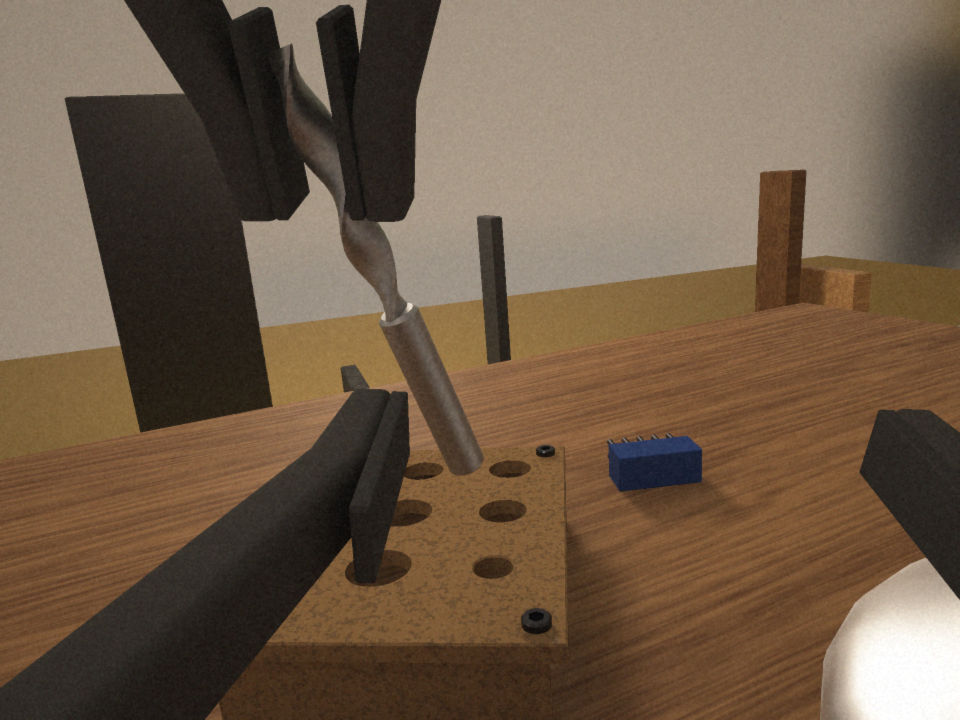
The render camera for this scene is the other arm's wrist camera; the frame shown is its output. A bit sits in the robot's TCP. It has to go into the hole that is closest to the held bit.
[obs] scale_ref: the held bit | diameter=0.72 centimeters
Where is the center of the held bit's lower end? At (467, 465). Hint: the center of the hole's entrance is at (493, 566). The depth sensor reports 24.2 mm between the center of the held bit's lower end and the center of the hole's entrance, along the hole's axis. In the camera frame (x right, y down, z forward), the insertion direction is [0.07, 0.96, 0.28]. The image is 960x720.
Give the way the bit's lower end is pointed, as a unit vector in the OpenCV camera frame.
[0.33, 0.81, 0.48]

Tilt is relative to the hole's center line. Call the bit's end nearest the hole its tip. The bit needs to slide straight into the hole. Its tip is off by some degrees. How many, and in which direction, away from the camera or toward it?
13 degrees, away from the camera.

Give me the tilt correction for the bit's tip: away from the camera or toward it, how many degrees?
Toward the camera, 13°

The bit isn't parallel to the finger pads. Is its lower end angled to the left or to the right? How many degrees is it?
17° right

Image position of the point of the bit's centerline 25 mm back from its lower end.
(418, 358)

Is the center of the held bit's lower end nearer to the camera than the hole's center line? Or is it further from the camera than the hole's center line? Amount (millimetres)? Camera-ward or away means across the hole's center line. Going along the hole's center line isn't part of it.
2.6 mm nearer

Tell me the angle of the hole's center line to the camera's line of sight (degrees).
58

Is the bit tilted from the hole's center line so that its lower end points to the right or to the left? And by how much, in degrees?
16° right

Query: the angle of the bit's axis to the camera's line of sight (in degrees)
55

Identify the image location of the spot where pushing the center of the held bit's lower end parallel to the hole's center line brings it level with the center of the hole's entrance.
(477, 575)

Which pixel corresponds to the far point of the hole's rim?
(492, 556)

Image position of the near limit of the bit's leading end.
(469, 474)

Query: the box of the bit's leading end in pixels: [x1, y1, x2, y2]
[453, 455, 481, 475]
